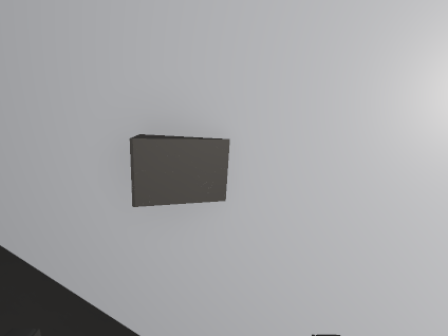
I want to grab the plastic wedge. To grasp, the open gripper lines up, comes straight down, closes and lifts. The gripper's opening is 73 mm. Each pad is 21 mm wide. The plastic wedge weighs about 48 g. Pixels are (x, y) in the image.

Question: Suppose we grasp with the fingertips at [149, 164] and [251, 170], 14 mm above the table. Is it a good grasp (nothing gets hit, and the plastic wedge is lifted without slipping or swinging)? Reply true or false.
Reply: false
